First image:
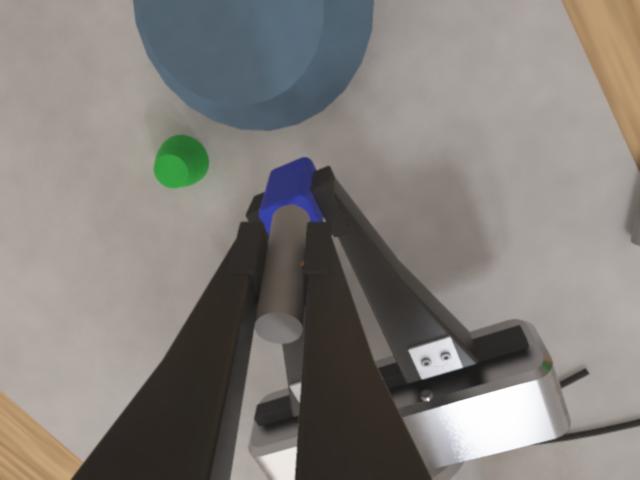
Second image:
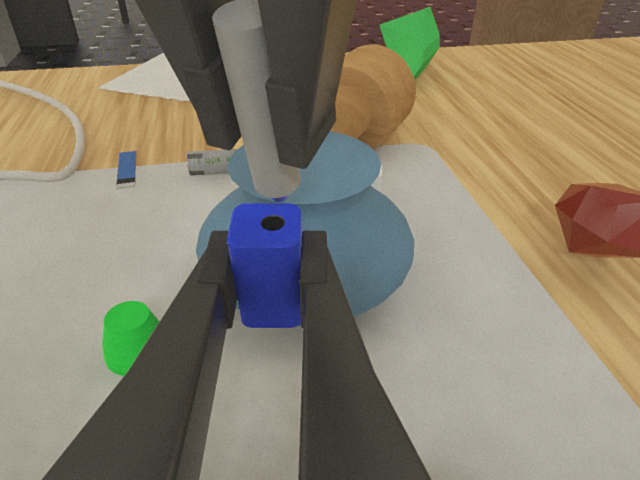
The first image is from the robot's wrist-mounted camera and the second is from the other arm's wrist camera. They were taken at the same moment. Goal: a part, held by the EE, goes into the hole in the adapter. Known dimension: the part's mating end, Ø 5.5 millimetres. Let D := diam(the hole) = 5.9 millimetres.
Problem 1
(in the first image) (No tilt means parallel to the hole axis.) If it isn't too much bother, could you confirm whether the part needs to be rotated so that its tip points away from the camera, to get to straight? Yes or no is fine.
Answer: Yes

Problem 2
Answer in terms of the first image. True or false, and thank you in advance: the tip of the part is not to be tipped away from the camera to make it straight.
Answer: False

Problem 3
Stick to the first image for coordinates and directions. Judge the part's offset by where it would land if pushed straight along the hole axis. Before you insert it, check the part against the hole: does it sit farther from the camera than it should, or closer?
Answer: Closer

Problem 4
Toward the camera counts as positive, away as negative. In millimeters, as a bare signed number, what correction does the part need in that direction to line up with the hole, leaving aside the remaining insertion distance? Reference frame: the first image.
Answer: -6

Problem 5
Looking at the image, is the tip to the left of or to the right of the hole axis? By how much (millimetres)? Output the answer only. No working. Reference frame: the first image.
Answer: left, 2 mm
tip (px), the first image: (292, 210)
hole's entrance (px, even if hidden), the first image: (296, 220)
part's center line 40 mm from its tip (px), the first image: (281, 302)
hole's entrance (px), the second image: (272, 222)
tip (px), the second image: (279, 194)
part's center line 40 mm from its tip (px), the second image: (252, 57)
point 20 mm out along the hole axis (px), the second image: (267, 158)
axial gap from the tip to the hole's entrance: 5 mm
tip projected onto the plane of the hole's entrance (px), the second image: (280, 208)
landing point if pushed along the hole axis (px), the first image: (293, 204)

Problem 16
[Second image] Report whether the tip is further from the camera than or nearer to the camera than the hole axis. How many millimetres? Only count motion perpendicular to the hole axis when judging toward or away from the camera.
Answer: further, 6 mm
